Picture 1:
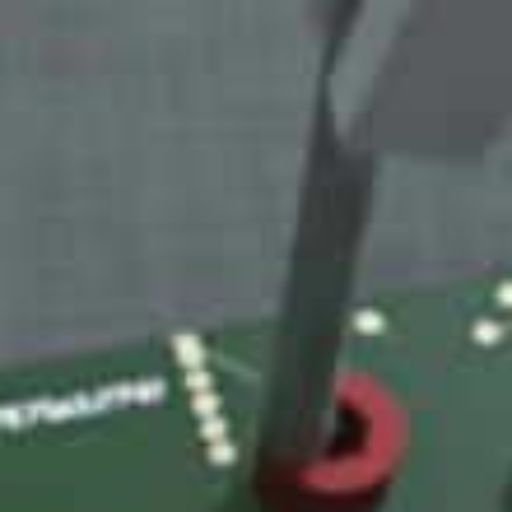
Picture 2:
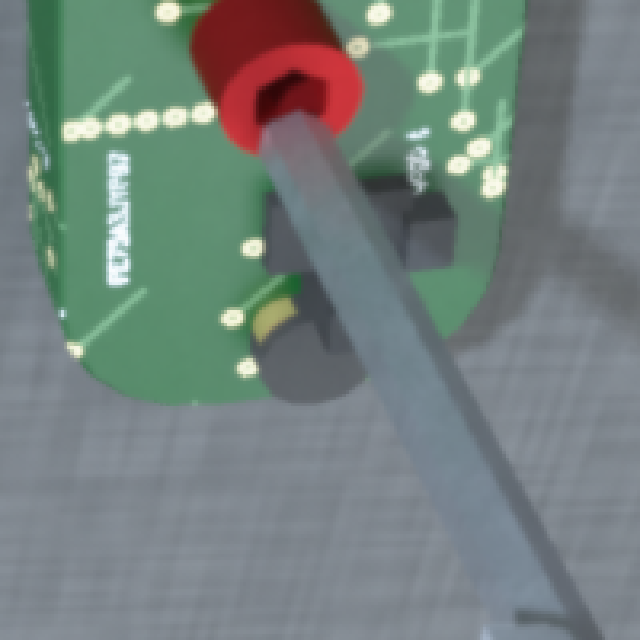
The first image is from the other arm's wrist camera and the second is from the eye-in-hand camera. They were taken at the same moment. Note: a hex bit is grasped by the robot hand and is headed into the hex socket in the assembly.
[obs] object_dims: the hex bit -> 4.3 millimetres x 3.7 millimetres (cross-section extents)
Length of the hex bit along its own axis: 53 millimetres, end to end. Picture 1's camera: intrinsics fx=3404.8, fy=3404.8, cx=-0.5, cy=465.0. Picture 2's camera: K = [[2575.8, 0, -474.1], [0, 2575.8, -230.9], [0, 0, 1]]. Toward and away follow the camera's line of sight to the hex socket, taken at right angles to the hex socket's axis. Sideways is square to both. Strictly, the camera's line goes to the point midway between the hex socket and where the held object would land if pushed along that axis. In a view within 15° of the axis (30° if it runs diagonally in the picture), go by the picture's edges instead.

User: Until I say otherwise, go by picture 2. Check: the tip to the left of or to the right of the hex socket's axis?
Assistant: left
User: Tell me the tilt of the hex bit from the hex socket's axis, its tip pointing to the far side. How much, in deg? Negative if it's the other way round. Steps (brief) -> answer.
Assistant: If it were straight, the hex bit would be seen about 44° from end-on
It's seen about 47° from end-on
Its tail end leans 47 - 44 = 3° to the far side, so its tip points to the near side
Answer: -3
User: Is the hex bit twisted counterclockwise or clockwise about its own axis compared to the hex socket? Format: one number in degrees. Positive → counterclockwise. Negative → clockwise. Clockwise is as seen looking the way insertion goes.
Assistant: -9
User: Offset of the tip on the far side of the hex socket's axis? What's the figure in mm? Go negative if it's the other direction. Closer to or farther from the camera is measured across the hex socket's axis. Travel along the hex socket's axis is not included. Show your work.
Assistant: Picture 2: tip at [290, 135], hex socket at [291, 101]
Picture 1: tip at [295, 434], hex socket at [333, 428]
Let g be the gap along the axis, d the offset away from picture 2's camera, and s the offset to the right in picture 2
s ≈ -0.9 mm
In picture 2 it looks 1.7 mm out along the axis: 0.69 g + 0.73 d = 1.7
In picture 1 it looks -0.9 mm out along the axis: 0.52 g - 0.67 d - 0.52 s = -0.9
Solving: g = 0.2 mm, d = 2.2 mm
Answer: +2.2
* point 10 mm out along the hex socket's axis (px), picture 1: [356, 340]
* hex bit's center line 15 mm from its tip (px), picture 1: [319, 305]
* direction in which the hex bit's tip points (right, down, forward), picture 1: [-0.01, 0.47, 0.88]
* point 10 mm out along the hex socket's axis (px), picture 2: [350, 215]
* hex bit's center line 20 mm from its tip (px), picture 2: [423, 390]
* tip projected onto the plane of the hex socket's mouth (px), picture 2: [289, 133]
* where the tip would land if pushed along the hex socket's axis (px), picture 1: [295, 436]
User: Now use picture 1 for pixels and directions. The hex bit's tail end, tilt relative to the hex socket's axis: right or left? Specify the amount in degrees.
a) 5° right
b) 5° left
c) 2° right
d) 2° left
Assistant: d
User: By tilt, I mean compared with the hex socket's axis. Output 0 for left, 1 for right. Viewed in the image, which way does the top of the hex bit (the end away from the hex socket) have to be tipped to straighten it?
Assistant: 1
